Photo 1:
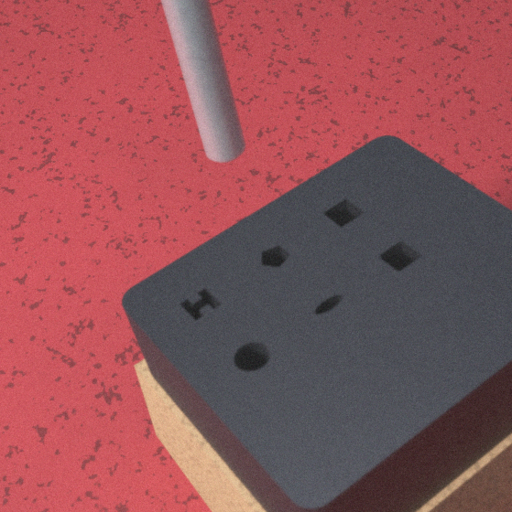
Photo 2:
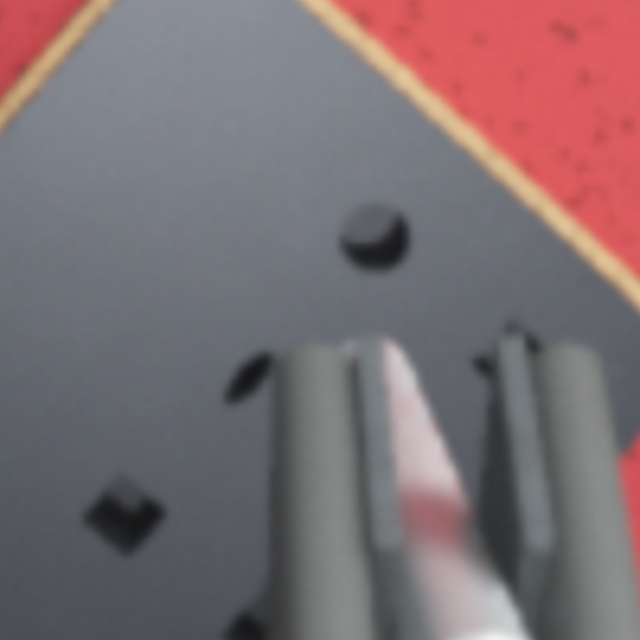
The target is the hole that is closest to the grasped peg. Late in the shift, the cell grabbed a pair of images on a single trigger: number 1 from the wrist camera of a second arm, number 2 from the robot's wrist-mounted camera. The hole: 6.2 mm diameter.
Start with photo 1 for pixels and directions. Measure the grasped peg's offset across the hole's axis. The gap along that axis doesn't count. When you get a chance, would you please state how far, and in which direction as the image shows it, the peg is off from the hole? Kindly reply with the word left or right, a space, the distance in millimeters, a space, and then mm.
right 4.9 mm

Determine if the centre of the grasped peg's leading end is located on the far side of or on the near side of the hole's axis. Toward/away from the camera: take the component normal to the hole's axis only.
Far side

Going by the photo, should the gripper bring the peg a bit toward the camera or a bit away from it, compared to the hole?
A bit toward the camera, 1.6 mm.

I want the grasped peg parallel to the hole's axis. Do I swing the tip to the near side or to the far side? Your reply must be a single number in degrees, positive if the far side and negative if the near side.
0

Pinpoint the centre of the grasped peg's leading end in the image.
x=226, y=153

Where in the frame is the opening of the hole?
x=252, y=356

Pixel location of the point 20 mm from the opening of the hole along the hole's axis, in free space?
x=227, y=275

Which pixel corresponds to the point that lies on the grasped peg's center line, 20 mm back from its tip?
x=194, y=32

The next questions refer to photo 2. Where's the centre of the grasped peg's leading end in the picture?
x=366, y=373

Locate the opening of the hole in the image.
x=375, y=238

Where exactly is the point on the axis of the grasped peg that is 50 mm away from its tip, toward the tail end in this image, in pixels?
x=433, y=562

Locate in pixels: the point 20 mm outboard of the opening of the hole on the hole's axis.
x=394, y=275

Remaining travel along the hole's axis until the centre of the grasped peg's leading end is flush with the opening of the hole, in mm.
41.9 mm

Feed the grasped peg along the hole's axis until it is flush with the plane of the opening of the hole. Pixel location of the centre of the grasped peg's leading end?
x=333, y=278

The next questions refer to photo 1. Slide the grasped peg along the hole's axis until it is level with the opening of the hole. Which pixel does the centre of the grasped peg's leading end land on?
x=277, y=341

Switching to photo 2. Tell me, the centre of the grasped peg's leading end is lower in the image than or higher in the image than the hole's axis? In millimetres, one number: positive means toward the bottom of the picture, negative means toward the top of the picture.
+3.6

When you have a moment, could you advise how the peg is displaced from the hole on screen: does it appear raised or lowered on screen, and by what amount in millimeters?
Lowered, 3.6 mm
